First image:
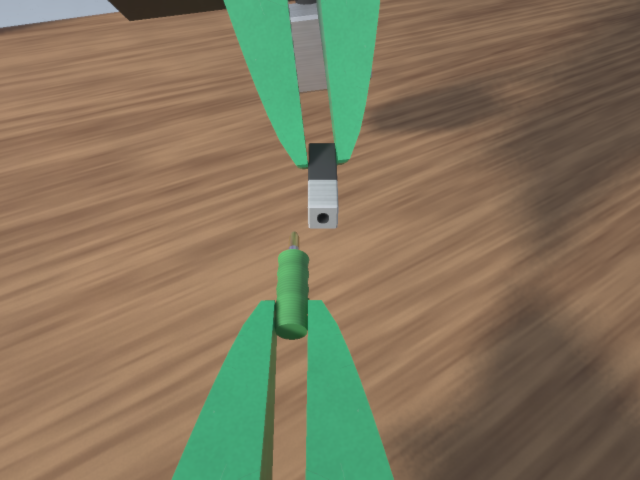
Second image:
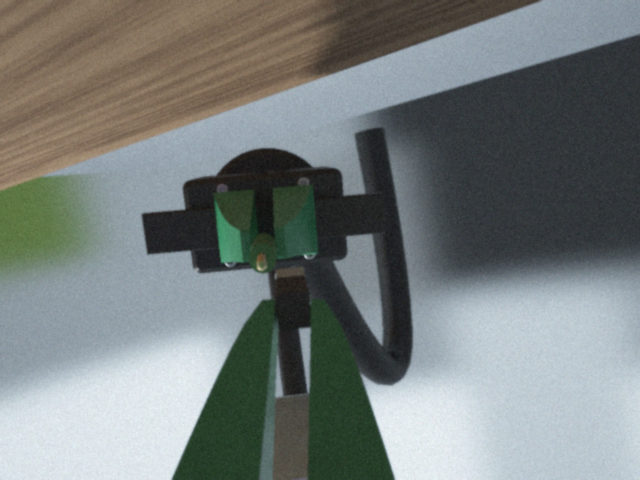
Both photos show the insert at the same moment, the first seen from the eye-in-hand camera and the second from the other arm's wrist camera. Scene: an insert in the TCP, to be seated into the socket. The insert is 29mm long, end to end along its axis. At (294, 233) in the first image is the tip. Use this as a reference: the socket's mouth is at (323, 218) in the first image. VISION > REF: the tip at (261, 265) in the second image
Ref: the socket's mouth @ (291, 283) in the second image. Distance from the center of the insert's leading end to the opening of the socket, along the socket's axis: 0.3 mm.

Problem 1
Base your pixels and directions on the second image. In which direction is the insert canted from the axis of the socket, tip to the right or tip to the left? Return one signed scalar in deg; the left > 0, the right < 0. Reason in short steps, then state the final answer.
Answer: Tip at (261, 265)
20 mm back along its center line: (263, 250)
If it were straight, that would be at (263, 250)
The difference has a component of 0.0 px to the right
At about 3.21 px/mm, that's 0.0 / 3.21 = 0.0 mm
Its tail end leans asin(0.0 / 20) = 0° that way
So: 0

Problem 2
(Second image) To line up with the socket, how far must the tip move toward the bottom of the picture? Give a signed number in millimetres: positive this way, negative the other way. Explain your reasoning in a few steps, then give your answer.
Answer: Tip at (261, 265), socket at (291, 283)
Gap along the axis ≈ 0.3 mm
Pushed straight in, it lands at (261, 265)
Its miss has a component of 18.9 px toward the top of the picture
Scale that way ≈ 3.55 px/mm
Offset = 18.9 / 3.55 = 5.3 mm
So: 5.3

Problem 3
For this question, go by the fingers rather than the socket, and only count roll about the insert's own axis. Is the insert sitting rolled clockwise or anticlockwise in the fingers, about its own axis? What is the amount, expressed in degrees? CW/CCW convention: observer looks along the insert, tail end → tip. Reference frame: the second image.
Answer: 0°

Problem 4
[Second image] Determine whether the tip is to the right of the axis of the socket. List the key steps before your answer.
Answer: Tip at (261, 265), socket at (291, 283)
Gap along the axis ≈ 0.3 mm
Pushed straight in, it lands at (261, 265)
Its miss has a component of 29.3 px to the left
Scale that way ≈ 3.67 px/mm
Offset = 29.3 / 3.67 = 8.0 mm
So: No

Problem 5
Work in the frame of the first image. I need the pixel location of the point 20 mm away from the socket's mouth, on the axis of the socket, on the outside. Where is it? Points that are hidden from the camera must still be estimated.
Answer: (324, 285)

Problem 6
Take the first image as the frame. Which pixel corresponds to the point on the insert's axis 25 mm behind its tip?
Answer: (291, 318)

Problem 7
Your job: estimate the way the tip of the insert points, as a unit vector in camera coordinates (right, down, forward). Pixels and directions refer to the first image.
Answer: [-0.01, -0.79, 0.61]

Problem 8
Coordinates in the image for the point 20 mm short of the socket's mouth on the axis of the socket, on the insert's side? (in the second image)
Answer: (289, 267)

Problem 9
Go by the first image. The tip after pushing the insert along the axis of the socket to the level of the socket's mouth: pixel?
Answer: (294, 232)
